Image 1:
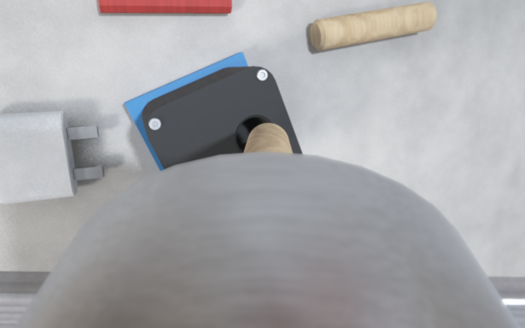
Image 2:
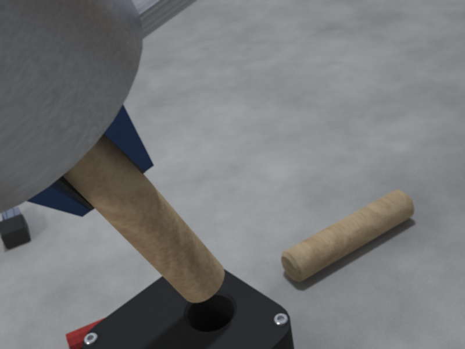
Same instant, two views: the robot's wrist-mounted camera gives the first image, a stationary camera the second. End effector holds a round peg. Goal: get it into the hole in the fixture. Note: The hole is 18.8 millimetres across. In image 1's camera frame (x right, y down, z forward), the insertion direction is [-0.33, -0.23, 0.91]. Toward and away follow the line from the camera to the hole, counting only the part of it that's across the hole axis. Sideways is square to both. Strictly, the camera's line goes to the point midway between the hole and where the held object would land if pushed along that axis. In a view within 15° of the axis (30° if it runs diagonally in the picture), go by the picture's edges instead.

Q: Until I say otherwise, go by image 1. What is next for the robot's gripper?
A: Swing the round peg's back end 10 degrees toward the top of the picture and 18 degrees away from the viewer, pivoting on its tip. Shift the round peg 0.9 mm toward the viewer. Then slide it straight in.
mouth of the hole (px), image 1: (256, 137)
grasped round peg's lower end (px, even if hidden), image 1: (268, 142)
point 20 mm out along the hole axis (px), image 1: (270, 144)
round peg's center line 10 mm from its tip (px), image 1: (268, 147)
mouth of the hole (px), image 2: (210, 310)
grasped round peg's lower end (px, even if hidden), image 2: (205, 283)
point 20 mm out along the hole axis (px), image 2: (200, 273)
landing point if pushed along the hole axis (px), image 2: (212, 310)
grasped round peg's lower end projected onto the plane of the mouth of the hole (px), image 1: (257, 137)
